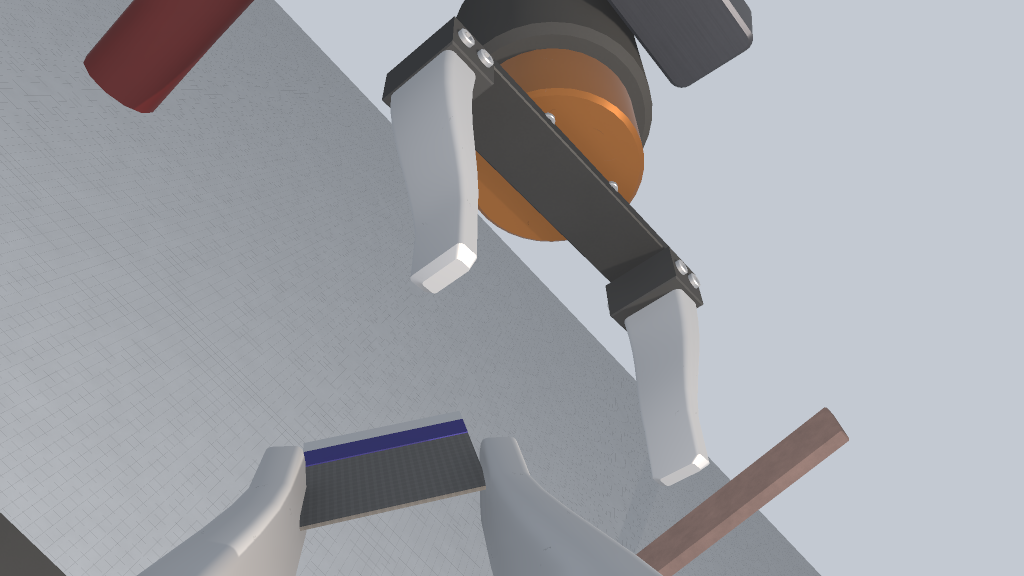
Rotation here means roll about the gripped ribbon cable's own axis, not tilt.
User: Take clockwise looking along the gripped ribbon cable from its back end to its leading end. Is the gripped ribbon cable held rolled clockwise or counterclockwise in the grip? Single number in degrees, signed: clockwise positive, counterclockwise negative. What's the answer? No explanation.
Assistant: -8
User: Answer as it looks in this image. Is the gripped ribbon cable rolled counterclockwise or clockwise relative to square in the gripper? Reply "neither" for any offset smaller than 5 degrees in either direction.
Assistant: Counterclockwise
